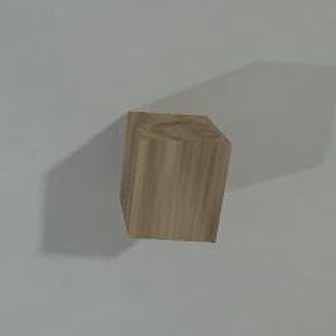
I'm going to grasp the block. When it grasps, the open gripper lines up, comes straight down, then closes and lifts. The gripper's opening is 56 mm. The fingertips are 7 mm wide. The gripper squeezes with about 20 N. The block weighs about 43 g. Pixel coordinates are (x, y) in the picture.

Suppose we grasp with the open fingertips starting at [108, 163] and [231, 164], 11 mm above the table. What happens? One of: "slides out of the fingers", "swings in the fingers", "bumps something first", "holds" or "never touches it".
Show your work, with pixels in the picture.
Way in: clear.
The fingers overlap it by 36 mm from their tips.
Width at the pads: 36 mm
Once gripped, the pads press on it head-on.
Weight: about 43 g
Center of mass: [169, 173], 1 mm horizontally from the middle of where it's gripped
The pads can hold that.
Answer: holds
